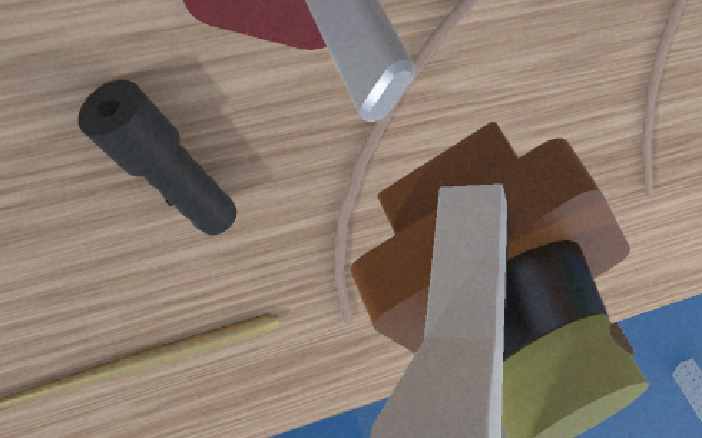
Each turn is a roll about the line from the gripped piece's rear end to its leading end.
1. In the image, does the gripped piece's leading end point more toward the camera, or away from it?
Away
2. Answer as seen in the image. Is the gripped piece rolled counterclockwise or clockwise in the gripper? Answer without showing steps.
Counterclockwise
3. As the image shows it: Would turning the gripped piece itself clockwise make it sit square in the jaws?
Yes
